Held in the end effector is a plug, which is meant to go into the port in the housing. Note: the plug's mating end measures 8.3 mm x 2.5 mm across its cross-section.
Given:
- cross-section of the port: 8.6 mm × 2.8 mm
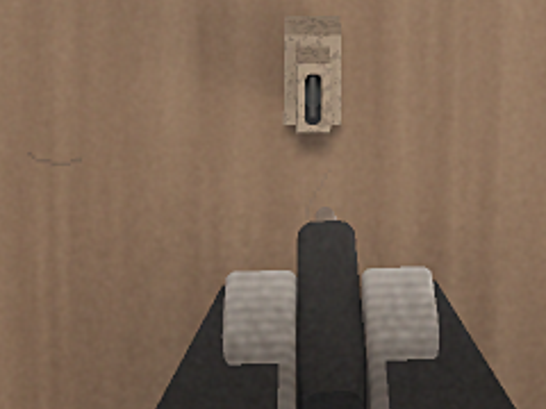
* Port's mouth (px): (313, 99)
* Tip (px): (325, 237)
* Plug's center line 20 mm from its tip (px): (329, 331)
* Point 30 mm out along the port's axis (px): (315, 190)
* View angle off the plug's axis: 28°
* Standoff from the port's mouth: 38 mm
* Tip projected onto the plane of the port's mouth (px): (320, 113)
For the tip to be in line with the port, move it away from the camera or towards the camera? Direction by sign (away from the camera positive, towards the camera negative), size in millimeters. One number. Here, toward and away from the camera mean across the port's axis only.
-2
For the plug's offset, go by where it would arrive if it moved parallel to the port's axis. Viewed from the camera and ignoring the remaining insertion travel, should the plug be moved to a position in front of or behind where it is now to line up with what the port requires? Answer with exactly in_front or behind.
in_front
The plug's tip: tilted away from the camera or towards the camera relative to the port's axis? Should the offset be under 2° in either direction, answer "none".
none
